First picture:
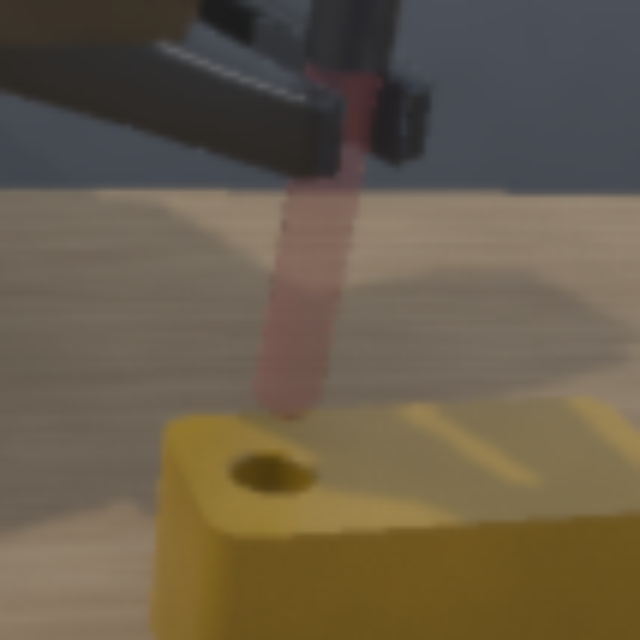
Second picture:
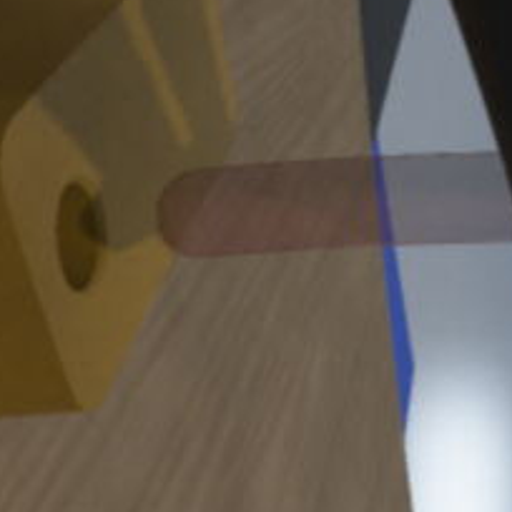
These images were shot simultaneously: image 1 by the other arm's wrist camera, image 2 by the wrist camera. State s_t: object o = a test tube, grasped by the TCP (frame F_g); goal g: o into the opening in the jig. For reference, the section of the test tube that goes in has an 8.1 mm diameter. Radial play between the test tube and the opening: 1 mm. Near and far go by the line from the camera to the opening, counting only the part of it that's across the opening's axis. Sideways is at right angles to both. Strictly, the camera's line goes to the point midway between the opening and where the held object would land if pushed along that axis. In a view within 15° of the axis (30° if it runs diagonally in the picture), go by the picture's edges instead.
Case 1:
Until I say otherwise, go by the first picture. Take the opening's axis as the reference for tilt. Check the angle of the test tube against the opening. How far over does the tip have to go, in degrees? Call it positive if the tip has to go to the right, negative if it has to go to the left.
+3°
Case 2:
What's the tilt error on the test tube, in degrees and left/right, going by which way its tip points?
3° left
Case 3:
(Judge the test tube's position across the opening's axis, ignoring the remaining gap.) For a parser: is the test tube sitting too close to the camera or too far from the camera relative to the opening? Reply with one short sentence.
It is too far from the camera.
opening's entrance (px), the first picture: (272, 471)
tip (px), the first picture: (283, 415)
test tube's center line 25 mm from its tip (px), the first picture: (316, 227)
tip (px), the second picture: (158, 217)
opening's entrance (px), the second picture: (82, 236)
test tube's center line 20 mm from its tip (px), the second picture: (377, 201)
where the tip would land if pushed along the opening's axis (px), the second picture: (84, 225)
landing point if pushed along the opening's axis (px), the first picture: (277, 468)
